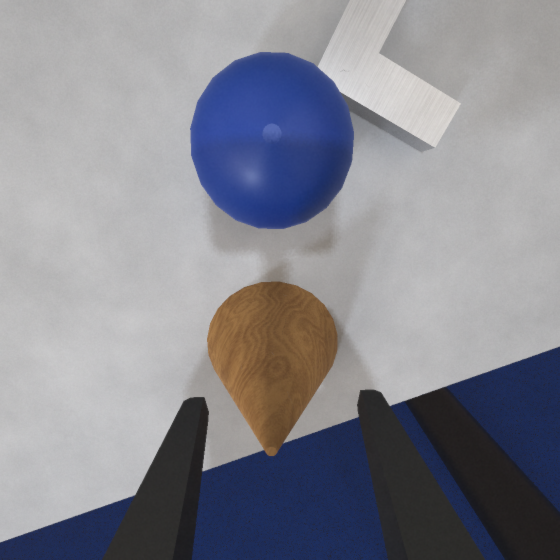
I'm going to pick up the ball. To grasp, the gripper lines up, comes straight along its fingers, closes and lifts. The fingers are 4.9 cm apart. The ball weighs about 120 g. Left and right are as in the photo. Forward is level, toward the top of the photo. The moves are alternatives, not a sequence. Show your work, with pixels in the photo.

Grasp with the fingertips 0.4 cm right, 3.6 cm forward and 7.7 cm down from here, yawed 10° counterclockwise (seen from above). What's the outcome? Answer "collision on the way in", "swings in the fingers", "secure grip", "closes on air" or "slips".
Open fingertips: (240, 262) and (332, 242)
Their height above the table: 2.6 cm
Way in: clear.
Between the pads: nothing. They close 1.0 cm to the side of it.
Answer: closes on air

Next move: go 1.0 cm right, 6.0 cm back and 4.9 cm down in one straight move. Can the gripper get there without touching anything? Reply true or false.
Path of the gripper's tip: (282, 400) to (300, 448)
Height above the table: 10.3 cm to 5.4 cm
Nothing is in the way.
Answer: true
